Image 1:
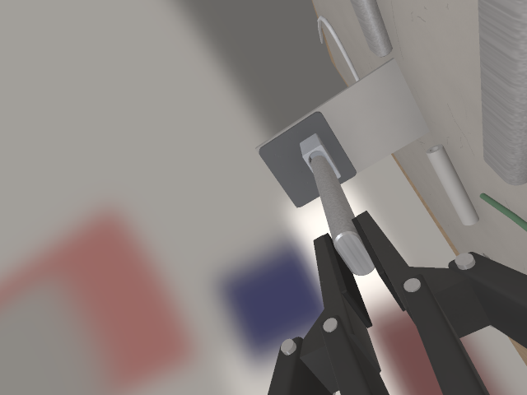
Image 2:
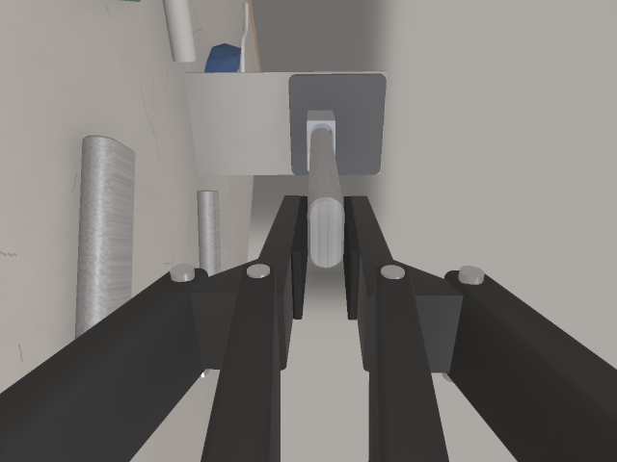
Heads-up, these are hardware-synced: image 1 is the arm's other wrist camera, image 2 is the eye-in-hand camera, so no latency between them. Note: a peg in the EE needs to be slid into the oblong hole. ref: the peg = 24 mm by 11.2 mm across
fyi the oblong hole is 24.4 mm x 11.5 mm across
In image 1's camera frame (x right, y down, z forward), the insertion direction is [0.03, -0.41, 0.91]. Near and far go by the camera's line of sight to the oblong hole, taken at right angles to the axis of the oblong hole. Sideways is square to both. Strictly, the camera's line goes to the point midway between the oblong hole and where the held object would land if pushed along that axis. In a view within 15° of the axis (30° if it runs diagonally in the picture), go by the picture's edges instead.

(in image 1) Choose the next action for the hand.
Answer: It's lined up and straight, so push it straight in.
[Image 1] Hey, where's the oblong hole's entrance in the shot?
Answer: (322, 166)
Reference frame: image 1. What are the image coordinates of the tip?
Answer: (323, 170)
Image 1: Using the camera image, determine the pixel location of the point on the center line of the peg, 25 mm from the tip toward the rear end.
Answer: (328, 183)
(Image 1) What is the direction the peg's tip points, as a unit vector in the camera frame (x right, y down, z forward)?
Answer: [0.03, -0.41, 0.91]
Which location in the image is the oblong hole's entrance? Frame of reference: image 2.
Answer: (321, 146)
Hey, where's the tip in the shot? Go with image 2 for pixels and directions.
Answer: (321, 149)
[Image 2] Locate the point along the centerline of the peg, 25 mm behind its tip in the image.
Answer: (321, 162)
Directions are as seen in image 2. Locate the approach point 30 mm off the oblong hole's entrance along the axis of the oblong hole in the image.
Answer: (321, 161)
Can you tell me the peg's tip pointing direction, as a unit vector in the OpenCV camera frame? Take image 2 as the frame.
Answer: [0.01, -0.44, 0.90]
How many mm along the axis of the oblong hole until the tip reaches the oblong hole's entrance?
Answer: 7.1 mm
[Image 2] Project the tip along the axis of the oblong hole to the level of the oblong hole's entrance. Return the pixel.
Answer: (320, 146)
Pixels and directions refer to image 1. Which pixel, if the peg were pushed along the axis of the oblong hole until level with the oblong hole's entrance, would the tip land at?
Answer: (322, 166)
